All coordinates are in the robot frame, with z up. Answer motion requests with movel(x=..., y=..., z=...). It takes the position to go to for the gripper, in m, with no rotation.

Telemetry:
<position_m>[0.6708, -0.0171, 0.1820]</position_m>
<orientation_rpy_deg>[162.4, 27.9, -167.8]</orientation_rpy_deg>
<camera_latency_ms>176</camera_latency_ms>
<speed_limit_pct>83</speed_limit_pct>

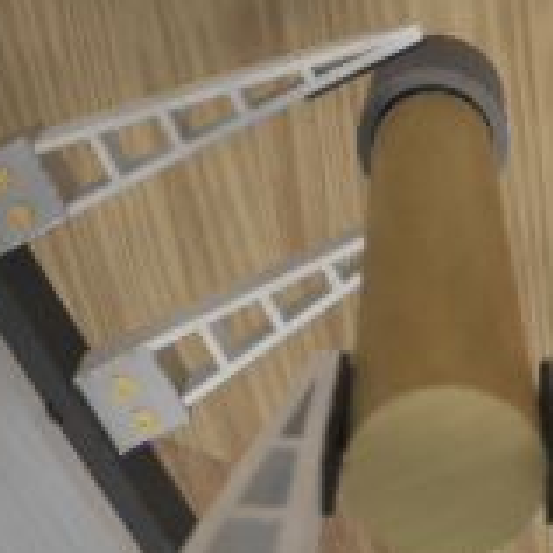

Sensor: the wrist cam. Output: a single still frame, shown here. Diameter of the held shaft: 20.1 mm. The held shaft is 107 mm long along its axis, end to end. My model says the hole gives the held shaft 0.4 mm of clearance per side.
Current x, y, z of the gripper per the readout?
[0.6708, -0.0171, 0.1820]
